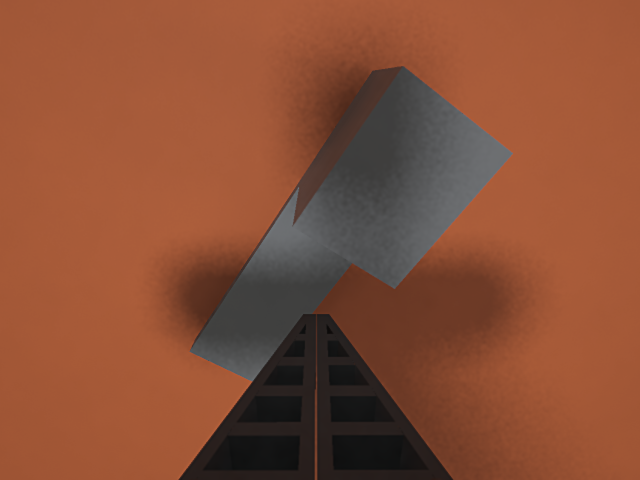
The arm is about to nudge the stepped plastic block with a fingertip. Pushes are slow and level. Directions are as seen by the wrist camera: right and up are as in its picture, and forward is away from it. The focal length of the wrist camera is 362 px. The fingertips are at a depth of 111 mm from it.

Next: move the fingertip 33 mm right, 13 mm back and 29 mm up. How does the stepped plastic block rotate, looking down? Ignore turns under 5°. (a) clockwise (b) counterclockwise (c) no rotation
b

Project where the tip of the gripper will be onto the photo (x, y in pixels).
(436, 223)

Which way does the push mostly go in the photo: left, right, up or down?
right
